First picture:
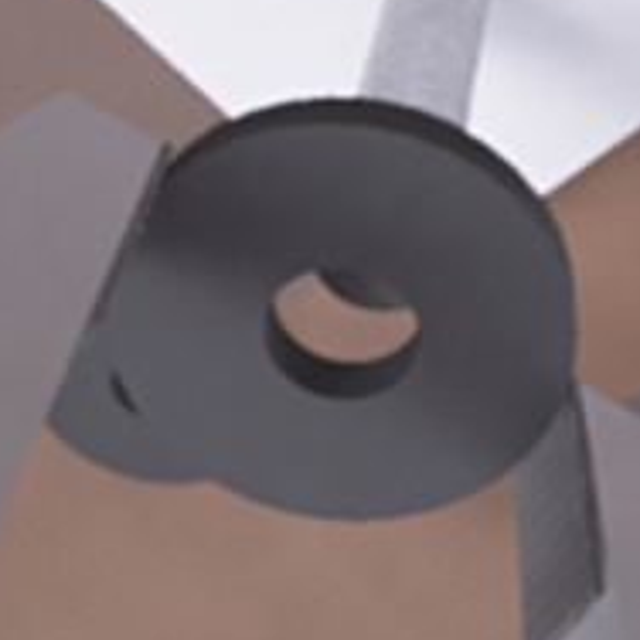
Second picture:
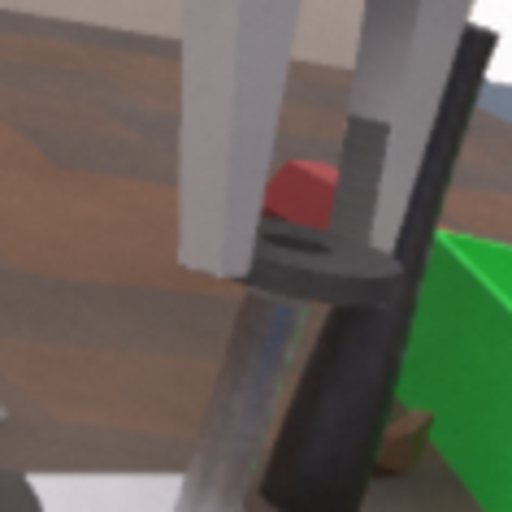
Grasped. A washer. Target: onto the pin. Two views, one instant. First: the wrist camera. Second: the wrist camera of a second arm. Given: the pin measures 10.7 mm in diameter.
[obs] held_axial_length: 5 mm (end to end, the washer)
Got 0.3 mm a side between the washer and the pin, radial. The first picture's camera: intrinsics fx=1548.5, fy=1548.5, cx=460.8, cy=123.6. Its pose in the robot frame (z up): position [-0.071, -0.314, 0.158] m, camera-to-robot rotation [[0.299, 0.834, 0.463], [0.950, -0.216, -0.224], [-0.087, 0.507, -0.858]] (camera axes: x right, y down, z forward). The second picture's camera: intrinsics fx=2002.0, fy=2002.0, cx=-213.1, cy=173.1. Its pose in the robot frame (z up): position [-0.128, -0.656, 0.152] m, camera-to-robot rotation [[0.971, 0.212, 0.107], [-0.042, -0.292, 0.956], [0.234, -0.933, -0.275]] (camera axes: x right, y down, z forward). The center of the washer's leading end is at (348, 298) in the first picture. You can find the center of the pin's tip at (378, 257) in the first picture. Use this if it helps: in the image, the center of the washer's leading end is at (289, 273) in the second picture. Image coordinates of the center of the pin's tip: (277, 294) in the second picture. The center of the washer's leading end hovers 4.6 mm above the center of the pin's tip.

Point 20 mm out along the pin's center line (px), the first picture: (337, 433)
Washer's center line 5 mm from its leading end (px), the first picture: (341, 336)
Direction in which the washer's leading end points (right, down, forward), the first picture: [0.05, -0.44, 0.90]
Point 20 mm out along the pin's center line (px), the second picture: (314, 182)
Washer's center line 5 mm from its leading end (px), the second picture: (296, 243)
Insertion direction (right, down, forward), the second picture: [-0.23, 0.93, 0.27]
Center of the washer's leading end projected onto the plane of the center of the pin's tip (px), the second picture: (281, 298)
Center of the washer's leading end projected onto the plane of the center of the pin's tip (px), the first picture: (357, 262)

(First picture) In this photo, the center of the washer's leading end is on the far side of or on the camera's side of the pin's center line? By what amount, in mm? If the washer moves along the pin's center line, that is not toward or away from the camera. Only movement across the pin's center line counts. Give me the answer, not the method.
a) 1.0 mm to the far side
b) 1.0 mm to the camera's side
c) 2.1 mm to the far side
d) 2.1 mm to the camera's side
a

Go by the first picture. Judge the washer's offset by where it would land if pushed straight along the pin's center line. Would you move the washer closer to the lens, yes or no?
Yes

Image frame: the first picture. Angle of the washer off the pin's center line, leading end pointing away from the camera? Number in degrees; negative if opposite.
5.0

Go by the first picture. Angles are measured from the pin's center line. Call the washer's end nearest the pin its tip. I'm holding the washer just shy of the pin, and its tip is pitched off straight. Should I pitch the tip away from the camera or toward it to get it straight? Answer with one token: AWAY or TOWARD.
TOWARD

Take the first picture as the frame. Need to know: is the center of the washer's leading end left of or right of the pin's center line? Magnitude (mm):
1.4 mm left

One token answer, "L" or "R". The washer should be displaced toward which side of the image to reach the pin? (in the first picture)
R

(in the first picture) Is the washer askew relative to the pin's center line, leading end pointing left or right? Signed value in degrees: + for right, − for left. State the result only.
-1.3

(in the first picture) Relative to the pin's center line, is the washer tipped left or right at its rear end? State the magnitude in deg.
1.3 degrees right
